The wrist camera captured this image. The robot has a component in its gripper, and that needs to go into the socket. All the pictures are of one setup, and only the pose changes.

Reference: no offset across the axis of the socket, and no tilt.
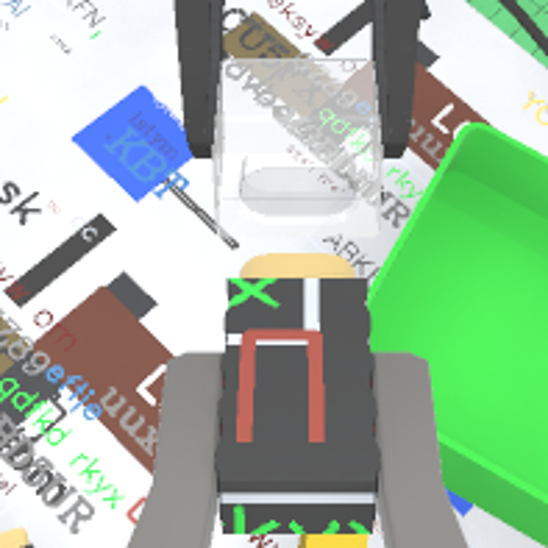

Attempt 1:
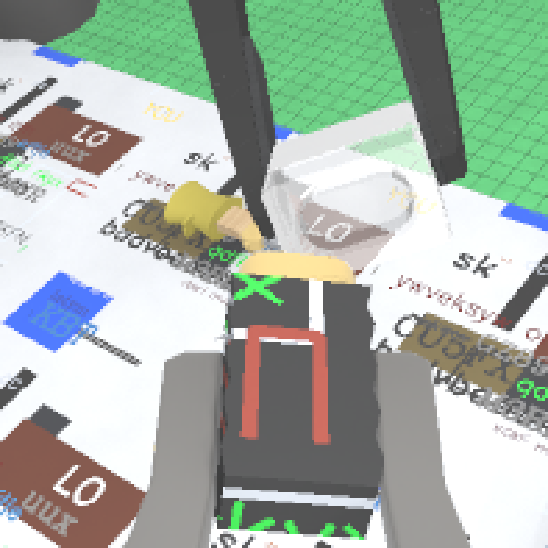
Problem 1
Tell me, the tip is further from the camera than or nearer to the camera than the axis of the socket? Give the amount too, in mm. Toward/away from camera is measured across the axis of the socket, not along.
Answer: Further, 3.6 mm
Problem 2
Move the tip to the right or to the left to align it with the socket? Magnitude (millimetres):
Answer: Right, 7.1 mm
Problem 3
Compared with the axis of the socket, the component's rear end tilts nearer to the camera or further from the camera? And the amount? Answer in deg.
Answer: Further, 22°
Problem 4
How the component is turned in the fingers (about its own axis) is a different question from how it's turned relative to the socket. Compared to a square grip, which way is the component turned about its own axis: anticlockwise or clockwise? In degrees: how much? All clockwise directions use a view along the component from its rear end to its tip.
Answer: Clockwise, 7°
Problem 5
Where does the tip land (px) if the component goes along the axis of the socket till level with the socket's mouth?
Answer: (301, 237)
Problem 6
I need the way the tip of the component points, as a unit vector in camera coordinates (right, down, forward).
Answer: [0.00, -0.62, 0.79]

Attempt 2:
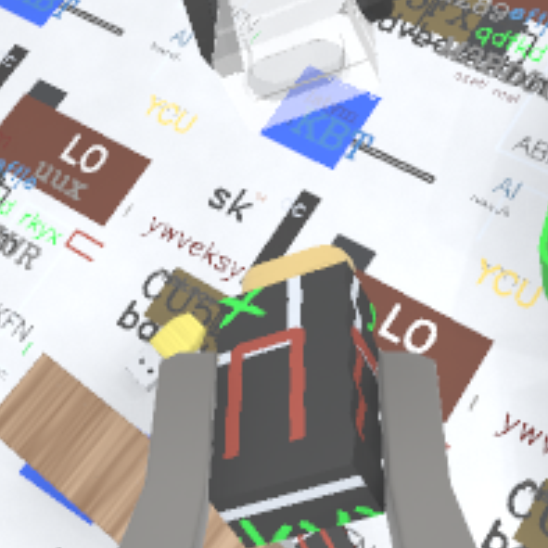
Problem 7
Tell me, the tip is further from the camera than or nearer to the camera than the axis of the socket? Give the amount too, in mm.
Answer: Nearer, 0.1 mm
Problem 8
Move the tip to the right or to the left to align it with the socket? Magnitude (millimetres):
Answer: 0.0 mm
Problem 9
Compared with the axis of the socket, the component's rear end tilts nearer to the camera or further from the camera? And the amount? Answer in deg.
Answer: 0°
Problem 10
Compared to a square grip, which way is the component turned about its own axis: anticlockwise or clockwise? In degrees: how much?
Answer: Anticlockwise, 24°
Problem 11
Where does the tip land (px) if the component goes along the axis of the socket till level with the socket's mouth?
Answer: (296, 74)
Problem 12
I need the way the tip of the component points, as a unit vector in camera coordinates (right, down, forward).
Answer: [0.00, -0.62, 0.79]

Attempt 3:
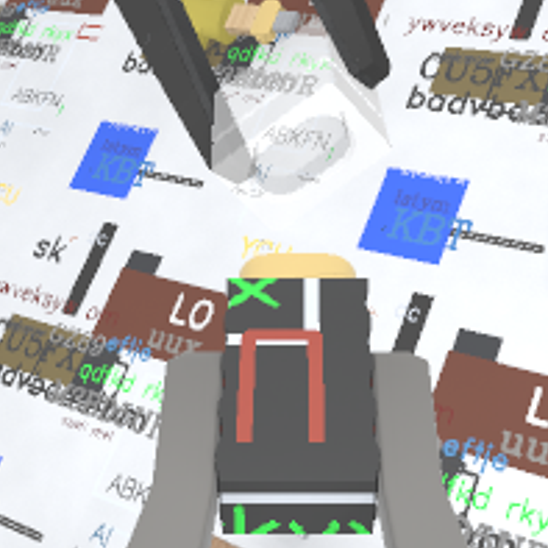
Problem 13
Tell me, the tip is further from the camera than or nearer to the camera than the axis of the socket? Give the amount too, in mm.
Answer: Nearer, 0.5 mm
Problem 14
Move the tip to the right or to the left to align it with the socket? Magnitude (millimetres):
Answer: Right, 2.0 mm
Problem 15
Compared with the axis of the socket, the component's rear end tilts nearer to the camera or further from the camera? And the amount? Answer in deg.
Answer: Further, 7°
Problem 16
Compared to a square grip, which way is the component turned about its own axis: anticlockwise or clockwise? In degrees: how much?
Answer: 0°
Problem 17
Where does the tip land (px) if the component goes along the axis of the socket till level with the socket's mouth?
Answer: (287, 158)
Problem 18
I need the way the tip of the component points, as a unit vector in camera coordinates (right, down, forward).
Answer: [0.00, -0.62, 0.79]

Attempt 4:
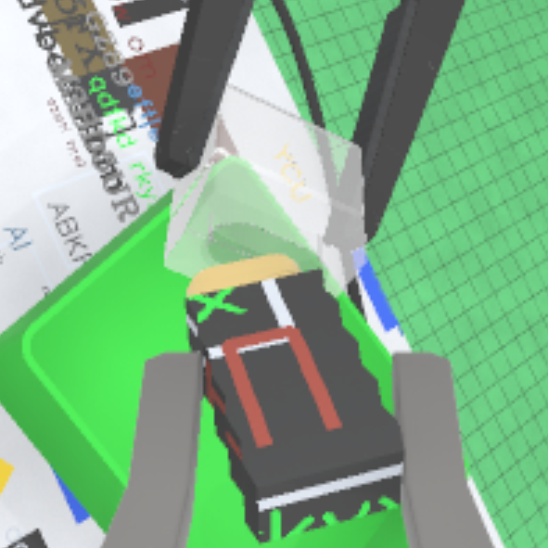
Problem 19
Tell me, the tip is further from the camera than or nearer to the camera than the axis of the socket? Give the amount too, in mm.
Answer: Nearer, 1.3 mm
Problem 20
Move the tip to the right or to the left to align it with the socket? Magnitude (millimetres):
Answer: Right, 2.6 mm
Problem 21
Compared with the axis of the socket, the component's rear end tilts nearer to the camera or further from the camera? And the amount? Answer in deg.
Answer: Nearer, 4°
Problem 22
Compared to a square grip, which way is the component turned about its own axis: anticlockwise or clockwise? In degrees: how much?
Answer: 0°
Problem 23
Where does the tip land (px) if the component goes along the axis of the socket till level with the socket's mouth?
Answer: (244, 253)
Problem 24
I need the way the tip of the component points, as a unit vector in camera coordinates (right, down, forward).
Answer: [-0.30, -0.56, 0.77]

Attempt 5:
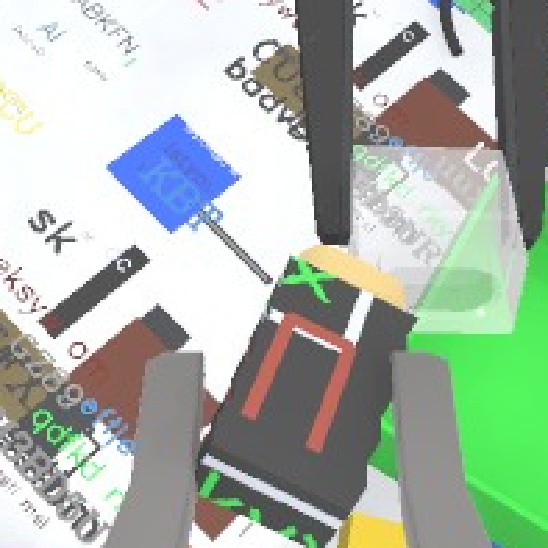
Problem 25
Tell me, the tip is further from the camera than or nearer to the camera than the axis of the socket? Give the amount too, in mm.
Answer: Nearer, 11.6 mm
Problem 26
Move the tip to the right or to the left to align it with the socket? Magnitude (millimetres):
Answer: Right, 10.5 mm
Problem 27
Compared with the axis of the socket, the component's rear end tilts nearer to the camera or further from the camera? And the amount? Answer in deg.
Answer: Nearer, 3°
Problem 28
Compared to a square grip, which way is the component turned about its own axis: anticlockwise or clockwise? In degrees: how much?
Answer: Clockwise, 20°
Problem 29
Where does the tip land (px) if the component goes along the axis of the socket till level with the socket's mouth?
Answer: (351, 235)
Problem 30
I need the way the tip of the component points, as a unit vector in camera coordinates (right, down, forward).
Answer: [0.29, -0.58, 0.76]

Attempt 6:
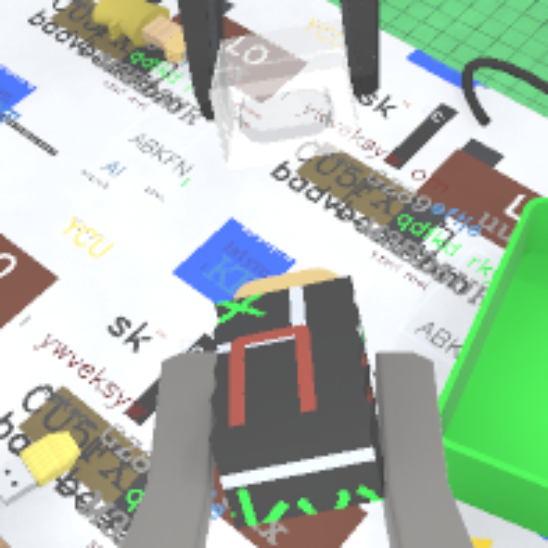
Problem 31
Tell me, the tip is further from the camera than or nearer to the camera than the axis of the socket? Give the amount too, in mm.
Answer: Further, 1.1 mm
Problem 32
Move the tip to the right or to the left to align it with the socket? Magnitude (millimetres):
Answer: Left, 2.0 mm
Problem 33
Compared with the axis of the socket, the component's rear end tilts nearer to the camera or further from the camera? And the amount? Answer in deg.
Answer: Nearer, 1°
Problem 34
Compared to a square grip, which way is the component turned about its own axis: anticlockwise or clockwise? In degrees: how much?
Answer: Anticlockwise, 12°
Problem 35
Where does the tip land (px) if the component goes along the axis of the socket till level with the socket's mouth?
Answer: (296, 126)
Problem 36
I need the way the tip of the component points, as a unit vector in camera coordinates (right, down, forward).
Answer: [-0.04, -0.43, 0.90]

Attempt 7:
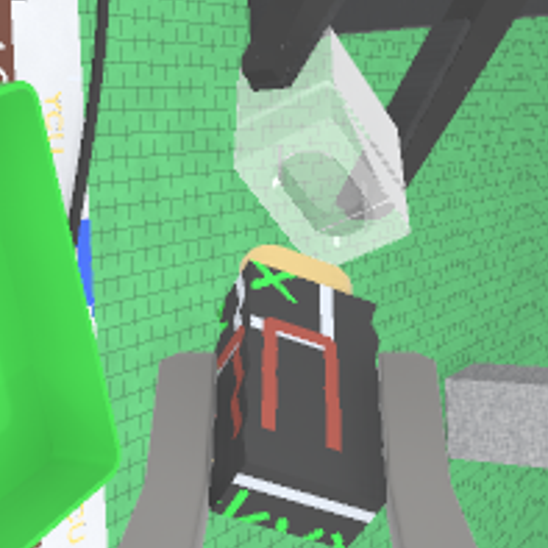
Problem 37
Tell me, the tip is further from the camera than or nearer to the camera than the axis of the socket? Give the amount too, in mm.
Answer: Further, 2.0 mm
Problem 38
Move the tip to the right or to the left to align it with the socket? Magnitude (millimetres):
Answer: Right, 3.7 mm
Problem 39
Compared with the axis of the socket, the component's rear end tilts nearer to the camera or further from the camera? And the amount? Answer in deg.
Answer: 0°
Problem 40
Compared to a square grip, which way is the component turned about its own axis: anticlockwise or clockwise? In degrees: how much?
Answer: Clockwise, 26°
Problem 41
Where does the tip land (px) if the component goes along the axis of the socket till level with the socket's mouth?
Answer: (295, 212)
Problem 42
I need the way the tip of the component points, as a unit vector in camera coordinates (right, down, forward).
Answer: [-0.01, -0.61, 0.79]
